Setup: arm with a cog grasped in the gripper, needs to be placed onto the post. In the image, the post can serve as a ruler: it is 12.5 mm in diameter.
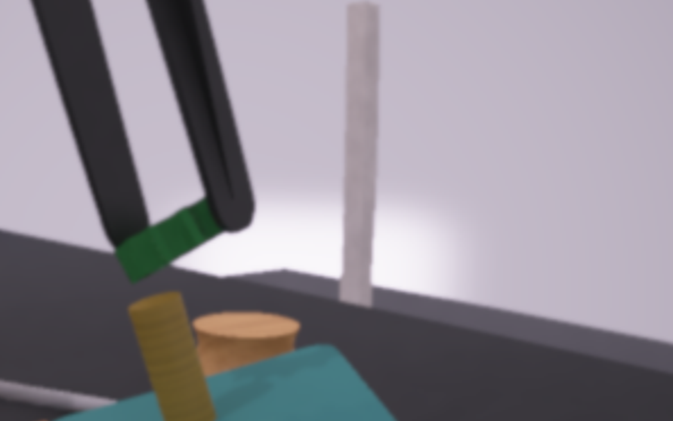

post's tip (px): x=153, y=300
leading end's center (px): x=191, y=250
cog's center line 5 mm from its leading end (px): x=181, y=233
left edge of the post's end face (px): x=128, y=308
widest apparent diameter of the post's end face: 54 px
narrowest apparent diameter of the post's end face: 10 px
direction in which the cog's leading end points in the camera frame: [0.49, 0.87, 0.03]
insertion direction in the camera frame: [0.27, 0.94, 0.20]
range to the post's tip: 18.6 cm
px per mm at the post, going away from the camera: 0.8
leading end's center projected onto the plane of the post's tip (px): x=198, y=275
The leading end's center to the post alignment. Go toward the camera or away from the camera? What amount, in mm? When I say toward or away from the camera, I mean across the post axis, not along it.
Unclear from this view: somewhere between 22.0 mm toward and 10.0 mm toward. A closer look or another angle would help.
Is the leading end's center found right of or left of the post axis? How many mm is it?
right, 12.0 mm
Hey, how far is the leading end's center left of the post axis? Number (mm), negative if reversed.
-12.0
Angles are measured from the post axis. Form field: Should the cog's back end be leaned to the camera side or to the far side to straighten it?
The back end should be leaned 10° to the camera side.
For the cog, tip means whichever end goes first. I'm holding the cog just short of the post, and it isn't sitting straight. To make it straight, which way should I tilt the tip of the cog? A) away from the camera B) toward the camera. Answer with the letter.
A
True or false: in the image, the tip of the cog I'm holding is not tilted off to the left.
True
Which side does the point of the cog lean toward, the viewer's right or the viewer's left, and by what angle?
The viewer's right, 13°
